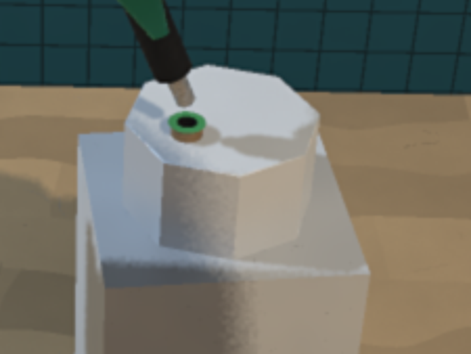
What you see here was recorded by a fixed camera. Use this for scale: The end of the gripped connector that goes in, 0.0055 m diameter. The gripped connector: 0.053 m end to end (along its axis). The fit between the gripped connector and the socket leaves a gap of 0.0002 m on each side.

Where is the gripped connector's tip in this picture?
(186, 103)
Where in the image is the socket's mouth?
(187, 122)
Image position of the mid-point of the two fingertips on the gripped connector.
(157, 19)
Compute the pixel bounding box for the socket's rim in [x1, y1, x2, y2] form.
[176, 116, 197, 128]
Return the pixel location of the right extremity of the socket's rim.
(197, 122)
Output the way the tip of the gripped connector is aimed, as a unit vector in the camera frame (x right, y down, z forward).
[0.36, 0.73, 0.58]
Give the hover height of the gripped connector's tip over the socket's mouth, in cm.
0.76 cm
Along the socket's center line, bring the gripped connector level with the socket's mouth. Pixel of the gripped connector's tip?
(185, 126)
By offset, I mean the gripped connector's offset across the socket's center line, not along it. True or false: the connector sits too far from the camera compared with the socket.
False
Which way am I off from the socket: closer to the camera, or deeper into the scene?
Closer to the camera.
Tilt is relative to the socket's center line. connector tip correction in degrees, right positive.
-22
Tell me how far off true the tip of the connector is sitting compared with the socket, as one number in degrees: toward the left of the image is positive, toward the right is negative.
-22°
